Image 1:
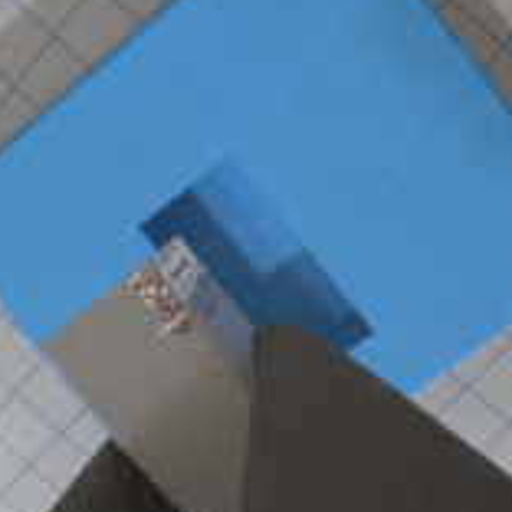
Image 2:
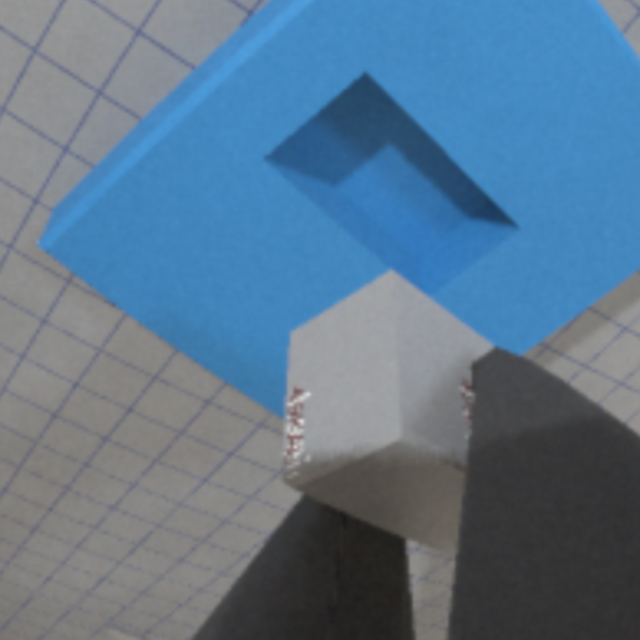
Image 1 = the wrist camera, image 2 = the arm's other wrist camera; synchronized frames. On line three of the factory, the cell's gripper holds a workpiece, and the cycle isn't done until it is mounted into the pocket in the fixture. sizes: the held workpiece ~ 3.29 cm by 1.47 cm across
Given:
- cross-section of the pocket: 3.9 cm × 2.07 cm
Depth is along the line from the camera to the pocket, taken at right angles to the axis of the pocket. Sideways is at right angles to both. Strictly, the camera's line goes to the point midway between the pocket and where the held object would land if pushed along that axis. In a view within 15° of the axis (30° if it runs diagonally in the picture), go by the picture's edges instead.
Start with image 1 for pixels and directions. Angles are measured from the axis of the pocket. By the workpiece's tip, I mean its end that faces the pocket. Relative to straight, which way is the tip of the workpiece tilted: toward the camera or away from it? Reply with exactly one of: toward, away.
away

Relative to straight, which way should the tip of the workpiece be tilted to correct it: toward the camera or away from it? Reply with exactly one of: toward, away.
toward

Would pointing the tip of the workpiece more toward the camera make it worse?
No
